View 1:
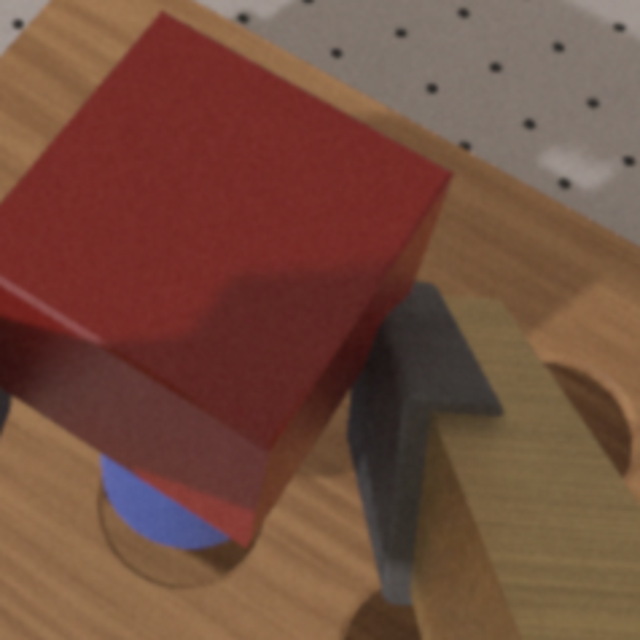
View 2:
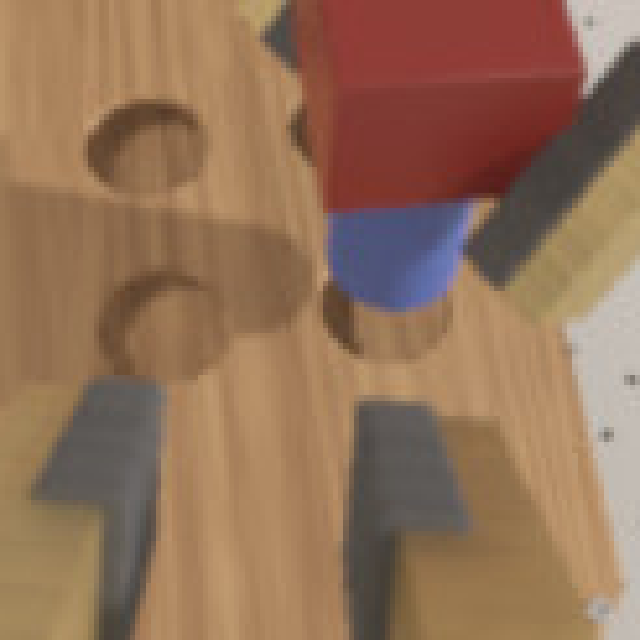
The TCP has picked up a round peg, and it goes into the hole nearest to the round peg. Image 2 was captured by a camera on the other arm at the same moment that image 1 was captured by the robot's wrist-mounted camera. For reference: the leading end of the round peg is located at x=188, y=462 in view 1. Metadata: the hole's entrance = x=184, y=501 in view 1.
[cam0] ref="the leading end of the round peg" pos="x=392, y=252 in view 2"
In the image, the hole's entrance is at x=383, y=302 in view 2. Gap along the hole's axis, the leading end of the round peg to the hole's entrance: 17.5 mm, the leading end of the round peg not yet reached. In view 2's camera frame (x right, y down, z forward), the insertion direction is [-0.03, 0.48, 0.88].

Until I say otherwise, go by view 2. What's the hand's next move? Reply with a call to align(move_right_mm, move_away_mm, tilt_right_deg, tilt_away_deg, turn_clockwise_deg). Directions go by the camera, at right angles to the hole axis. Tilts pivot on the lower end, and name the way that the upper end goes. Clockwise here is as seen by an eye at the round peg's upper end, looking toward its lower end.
align(-0.1, -0.1, 0, 0, 0)
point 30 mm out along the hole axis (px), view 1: x=191, y=429
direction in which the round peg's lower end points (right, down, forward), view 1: [-0.04, 0.48, 0.87]
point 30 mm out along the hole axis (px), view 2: x=398, y=214
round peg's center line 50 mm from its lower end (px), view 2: x=423, y=75
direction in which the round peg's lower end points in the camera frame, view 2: [-0.03, 0.48, 0.88]
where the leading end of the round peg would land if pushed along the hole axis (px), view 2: x=383, y=302
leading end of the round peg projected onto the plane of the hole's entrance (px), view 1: x=184, y=502
